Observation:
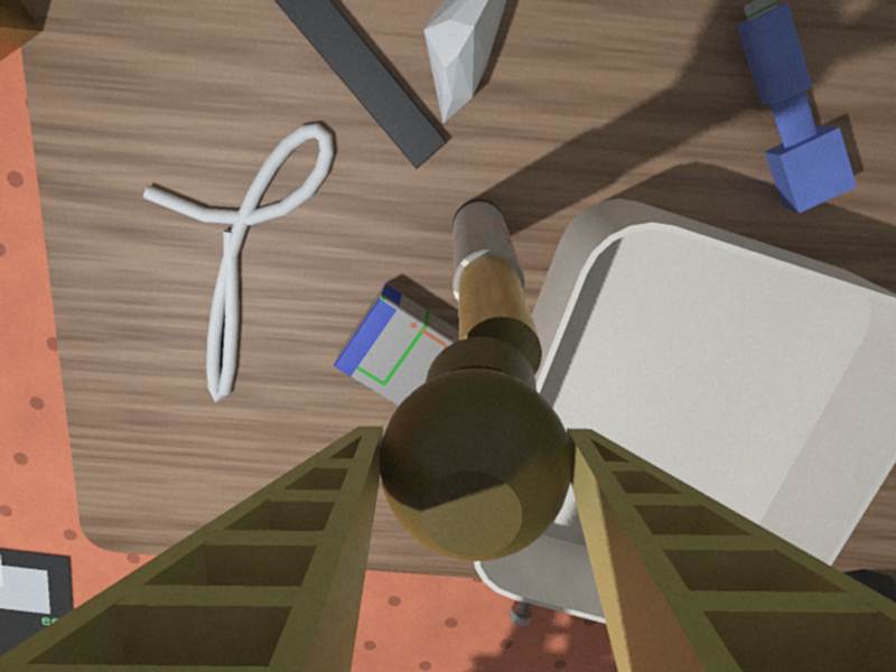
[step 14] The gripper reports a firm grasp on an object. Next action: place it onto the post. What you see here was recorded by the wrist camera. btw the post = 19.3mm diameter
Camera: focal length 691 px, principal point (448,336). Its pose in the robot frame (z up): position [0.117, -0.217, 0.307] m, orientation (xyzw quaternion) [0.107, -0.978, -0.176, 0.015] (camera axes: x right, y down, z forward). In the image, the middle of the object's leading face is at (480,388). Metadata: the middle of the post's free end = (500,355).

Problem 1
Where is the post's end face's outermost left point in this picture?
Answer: (460,360)
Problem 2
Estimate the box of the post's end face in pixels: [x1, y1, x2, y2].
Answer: [460, 316, 541, 392]
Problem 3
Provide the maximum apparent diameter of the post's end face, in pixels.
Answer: 82 px
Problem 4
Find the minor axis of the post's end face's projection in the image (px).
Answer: 76 px
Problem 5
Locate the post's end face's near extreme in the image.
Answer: (496,317)
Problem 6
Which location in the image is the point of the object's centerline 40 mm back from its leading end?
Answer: (472,494)
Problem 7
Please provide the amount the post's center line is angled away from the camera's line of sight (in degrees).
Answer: 22 degrees
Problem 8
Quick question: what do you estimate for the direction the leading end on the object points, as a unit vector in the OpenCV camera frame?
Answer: [0.08, -0.35, 0.93]
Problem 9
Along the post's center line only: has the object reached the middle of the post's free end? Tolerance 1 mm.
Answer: no
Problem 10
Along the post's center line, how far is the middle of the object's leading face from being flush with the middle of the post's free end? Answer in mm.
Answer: 16.4 mm
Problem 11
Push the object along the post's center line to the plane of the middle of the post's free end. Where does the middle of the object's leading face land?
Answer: (478,359)
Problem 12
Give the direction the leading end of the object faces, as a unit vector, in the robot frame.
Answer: [-0.06, -0.02, -1.00]
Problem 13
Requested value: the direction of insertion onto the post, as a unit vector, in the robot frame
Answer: [0.00, 0.00, -1.00]
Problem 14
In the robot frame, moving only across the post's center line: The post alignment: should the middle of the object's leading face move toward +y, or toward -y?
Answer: -y
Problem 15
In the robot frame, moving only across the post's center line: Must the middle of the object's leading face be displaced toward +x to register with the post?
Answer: no
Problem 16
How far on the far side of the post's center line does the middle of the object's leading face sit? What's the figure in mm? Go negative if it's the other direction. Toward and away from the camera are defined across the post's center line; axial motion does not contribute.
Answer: 0.1
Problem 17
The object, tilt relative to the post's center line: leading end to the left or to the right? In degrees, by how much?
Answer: right, 4 degrees
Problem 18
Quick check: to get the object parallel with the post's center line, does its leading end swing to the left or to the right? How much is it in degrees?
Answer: left, 4 degrees
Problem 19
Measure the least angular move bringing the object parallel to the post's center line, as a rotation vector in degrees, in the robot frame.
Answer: [1, -4, 0]
